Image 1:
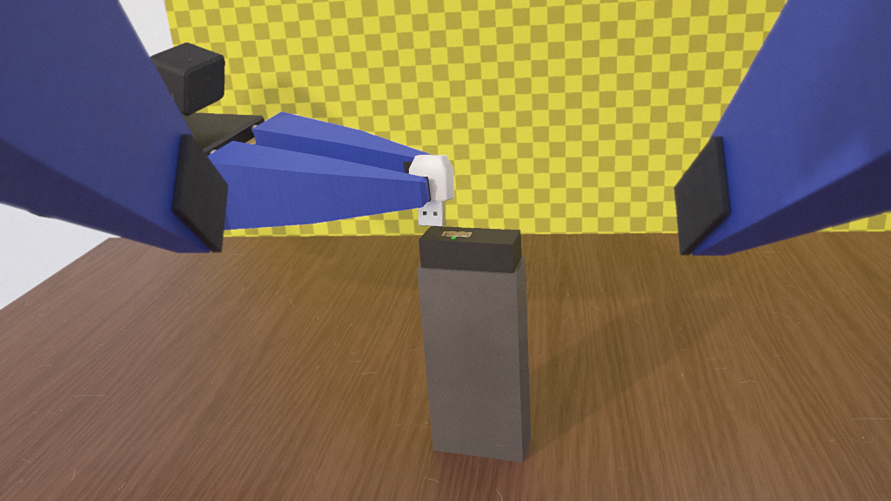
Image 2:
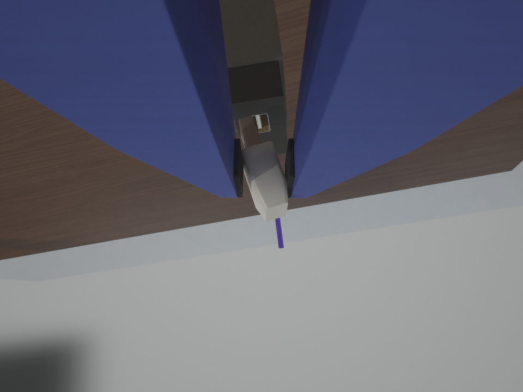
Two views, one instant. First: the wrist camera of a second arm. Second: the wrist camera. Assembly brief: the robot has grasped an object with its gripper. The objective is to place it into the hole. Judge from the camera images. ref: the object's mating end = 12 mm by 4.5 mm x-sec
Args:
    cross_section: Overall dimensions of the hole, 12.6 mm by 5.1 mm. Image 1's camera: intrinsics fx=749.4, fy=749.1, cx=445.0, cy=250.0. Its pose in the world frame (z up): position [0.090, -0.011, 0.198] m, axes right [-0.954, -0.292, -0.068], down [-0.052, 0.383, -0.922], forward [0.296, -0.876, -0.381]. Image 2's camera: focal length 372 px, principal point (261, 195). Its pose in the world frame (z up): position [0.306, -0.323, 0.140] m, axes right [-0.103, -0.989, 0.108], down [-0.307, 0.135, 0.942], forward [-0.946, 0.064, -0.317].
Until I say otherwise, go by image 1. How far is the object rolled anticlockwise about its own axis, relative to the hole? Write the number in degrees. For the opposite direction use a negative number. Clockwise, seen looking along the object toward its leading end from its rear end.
-6

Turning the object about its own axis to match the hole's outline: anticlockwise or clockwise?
Anticlockwise

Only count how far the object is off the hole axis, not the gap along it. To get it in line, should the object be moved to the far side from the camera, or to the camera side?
To the far side from the camera, 1 mm.

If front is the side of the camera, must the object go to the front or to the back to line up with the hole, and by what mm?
To the back, 1 mm.

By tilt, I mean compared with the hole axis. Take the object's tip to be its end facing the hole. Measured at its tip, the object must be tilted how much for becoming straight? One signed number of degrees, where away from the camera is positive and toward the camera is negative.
+11°

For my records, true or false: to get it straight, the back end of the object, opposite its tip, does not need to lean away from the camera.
True

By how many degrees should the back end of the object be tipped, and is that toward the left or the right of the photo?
3°, toward the left.

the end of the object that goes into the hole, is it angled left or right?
left
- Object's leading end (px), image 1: (432, 225)
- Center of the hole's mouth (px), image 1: (456, 234)
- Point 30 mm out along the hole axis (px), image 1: (452, 171)
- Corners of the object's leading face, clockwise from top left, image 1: (418, 225), (422, 223), (446, 225), (442, 226)
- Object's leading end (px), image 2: (246, 126)
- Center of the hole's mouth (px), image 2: (261, 123)
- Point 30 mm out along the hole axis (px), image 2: (271, 202)
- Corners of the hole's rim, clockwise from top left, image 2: (252, 115), (266, 113), (269, 130), (256, 132)
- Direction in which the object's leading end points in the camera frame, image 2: [-0.31, -0.89, 0.33]
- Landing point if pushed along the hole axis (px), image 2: (244, 111)
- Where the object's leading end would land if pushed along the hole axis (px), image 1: (433, 236)

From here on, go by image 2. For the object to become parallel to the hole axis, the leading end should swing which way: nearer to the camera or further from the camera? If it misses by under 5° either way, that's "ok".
ok
